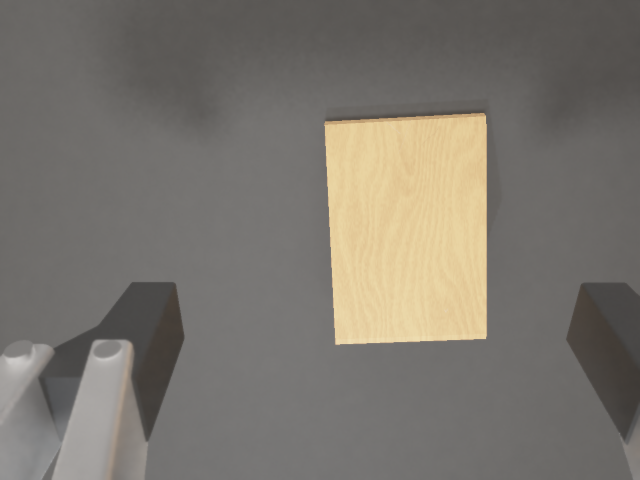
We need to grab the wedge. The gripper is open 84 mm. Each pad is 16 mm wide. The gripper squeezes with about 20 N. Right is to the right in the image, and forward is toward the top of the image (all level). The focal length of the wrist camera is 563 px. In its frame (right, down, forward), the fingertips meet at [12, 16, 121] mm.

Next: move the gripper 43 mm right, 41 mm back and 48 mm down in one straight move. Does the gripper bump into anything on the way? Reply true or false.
true

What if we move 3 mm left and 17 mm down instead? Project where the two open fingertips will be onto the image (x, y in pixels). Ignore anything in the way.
[182, 268] and [532, 269]
